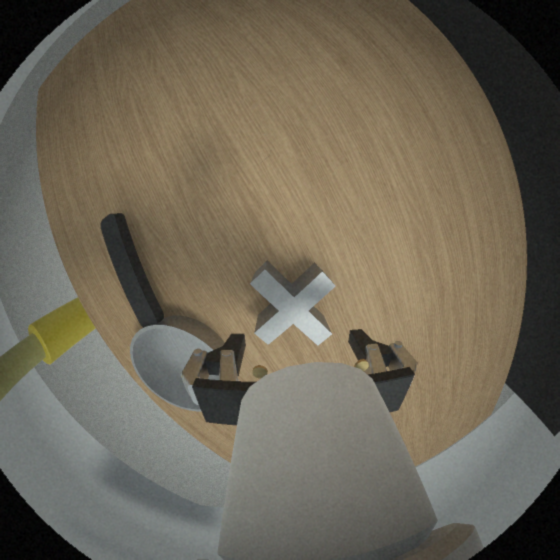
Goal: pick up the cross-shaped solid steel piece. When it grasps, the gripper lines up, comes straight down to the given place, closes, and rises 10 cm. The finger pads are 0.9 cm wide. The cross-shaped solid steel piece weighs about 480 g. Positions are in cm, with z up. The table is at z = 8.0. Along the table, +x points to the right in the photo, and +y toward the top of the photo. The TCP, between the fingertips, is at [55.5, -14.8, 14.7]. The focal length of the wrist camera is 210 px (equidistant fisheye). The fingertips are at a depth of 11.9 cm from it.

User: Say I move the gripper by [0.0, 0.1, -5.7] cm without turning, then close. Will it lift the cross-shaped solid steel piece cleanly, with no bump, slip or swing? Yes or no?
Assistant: Yes
